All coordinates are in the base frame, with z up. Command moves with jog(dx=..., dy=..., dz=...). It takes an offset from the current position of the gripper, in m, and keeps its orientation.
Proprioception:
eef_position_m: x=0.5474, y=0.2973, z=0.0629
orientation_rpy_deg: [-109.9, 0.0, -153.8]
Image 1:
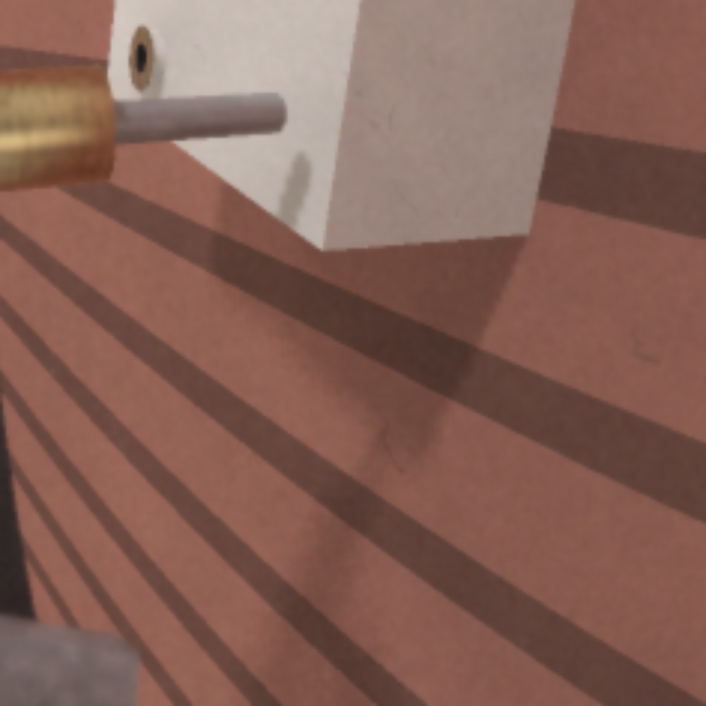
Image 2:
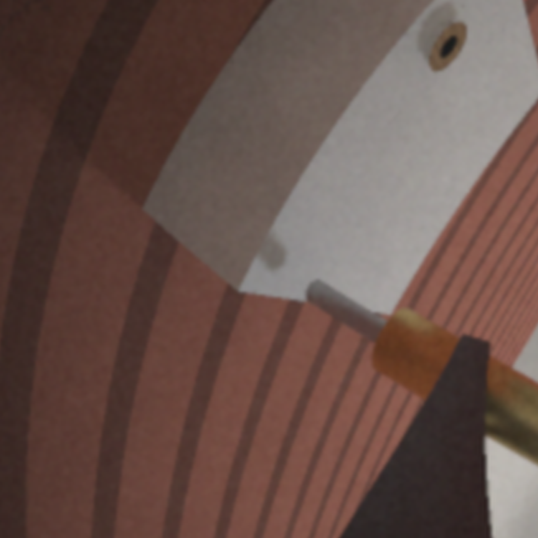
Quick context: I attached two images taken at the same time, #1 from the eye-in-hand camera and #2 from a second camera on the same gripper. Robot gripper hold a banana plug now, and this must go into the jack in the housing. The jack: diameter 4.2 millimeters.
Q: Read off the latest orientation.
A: [-109.9, 0.0, -153.8]
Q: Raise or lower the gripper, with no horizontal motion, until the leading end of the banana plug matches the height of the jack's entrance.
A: jog(dx=0.0000, dy=0.0000, dz=-0.0022)
